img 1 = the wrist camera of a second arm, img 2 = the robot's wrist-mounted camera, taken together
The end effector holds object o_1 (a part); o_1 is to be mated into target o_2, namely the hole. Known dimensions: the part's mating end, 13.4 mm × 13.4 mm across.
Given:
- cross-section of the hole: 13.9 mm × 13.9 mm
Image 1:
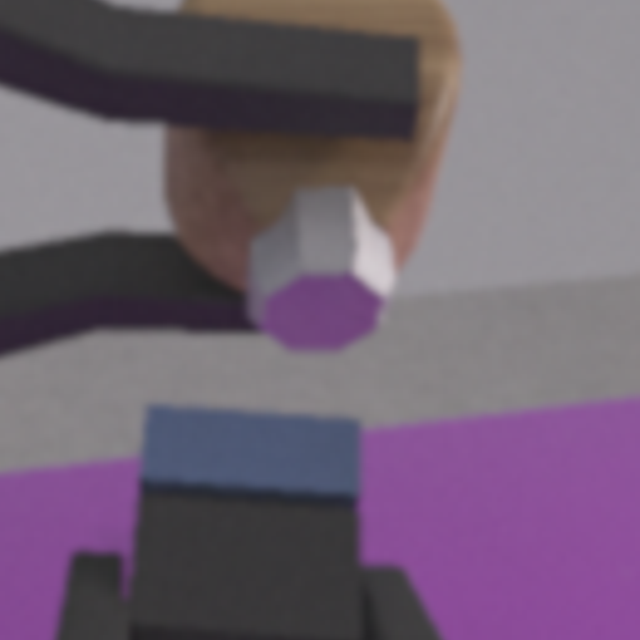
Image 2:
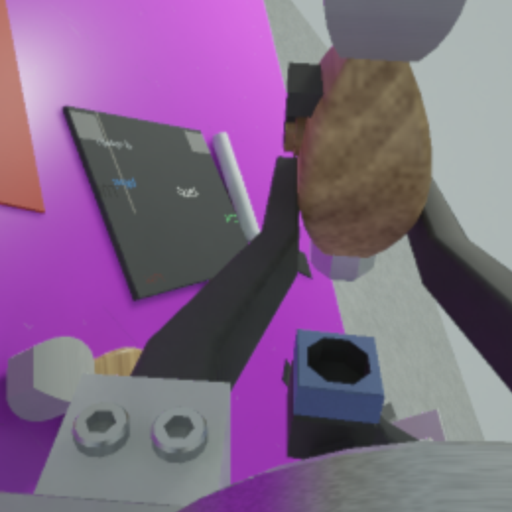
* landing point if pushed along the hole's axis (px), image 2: (326, 337)
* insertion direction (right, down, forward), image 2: [-0.07, 0.88, 0.46]
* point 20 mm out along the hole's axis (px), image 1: (252, 302)
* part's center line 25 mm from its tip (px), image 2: (355, 165)

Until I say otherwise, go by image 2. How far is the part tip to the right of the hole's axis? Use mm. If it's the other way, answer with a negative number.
-3.5

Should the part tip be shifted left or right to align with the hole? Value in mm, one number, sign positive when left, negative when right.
-3.5
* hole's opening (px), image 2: (338, 359)

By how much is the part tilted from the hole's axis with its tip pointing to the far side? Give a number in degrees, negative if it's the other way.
5

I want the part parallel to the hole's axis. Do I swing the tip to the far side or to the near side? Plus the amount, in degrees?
5° to the near side
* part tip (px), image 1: (321, 313)

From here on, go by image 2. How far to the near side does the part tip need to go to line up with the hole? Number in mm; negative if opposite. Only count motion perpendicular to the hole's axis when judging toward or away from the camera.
6.4

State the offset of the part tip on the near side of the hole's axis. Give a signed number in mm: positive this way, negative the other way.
-6.4
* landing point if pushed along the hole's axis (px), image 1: (317, 490)
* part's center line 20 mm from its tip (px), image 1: (308, 171)
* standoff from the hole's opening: 21.2 mm
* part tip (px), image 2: (340, 263)
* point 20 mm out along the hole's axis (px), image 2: (352, 288)

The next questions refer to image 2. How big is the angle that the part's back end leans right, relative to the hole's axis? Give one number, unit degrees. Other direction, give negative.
-1
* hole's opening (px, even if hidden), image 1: (243, 470)
